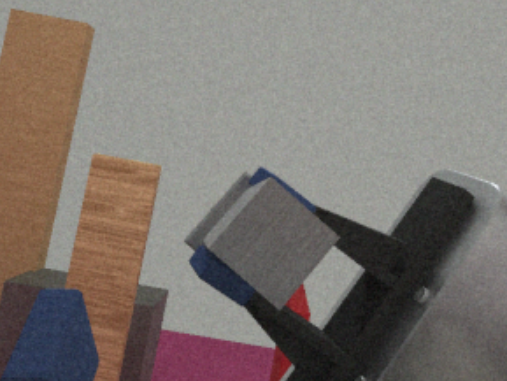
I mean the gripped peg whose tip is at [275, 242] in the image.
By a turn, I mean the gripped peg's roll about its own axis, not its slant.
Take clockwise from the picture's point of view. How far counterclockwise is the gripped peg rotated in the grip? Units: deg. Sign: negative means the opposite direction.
-4
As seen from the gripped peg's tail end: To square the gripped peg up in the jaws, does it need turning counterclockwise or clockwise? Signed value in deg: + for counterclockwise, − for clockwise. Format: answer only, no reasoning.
-4
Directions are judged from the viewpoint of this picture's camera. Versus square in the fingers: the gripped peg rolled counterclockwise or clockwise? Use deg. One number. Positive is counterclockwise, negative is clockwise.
-4
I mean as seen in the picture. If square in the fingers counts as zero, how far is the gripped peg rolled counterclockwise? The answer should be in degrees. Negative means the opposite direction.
-4
